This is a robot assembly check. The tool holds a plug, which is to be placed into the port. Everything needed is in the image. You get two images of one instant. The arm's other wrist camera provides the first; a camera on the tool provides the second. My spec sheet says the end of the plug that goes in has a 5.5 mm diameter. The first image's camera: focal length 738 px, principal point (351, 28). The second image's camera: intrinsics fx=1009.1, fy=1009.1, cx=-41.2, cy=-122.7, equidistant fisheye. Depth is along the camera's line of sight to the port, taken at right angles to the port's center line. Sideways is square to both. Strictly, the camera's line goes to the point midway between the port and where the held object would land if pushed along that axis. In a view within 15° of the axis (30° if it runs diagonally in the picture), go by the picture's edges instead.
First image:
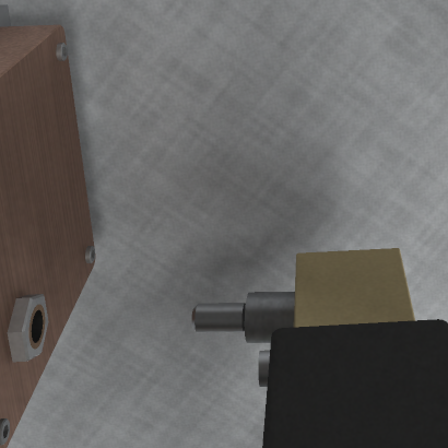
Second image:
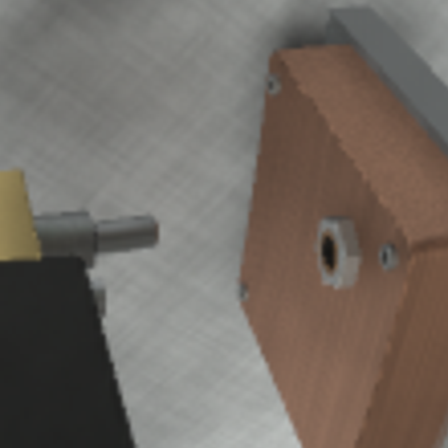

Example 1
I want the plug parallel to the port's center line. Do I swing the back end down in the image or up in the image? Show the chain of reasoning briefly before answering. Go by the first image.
Tip at (193, 317)
10 mm back along its center line: (243, 317)
If it were straight, that would be at (243, 315)
The difference has a component of 2.3 px down in the image
At about 5.33 px/mm, that's 2.3 / 5.33 = 0.4 mm
Its back end leans asin(0.4 / 10) = 2° that way, so its tip points up in the image
Answer: up
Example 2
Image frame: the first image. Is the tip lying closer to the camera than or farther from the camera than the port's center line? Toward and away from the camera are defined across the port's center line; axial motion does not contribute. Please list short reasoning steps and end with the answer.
The first image: tip at (193, 317), port at (37, 326)
The second image: tip at (156, 230), port at (329, 252)
Let g be the gap along the axis, d the offset away from the first image's camera, and s the offset downward in the first image
s ≈ 0.0 mm
In the first image it looks 29.1 mm out along the axis: 0.94 g + 0.34 d = 29.1
In the second image it looks -7.0 mm across the axis (down is positive): -0.98 d - 0.21 s = -7.0
Solving: g = 28.4 mm, d = 7.1 mm
Answer: farther
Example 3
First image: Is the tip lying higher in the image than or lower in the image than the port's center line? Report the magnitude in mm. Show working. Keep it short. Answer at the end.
Tip at (193, 317), port at (37, 326)
Gap along the axis ≈ 28.3 mm
Pushed straight in, it lands at (50, 325)
Its miss has a component of 0.1 px up in the image
Scale that way ≈ 5.55 px/mm
Offset = 0.1 / 5.55 = 0.0 mm
Answer: 0.0 mm
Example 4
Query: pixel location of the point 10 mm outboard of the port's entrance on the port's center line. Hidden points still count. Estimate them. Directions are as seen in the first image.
(90, 323)
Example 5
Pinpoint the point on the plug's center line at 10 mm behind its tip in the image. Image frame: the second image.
(95, 238)
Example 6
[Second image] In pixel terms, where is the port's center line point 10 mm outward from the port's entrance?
(272, 260)
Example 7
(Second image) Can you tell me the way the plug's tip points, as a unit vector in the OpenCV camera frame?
[0.99, -0.06, 0.11]
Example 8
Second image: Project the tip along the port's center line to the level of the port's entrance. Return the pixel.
(321, 211)
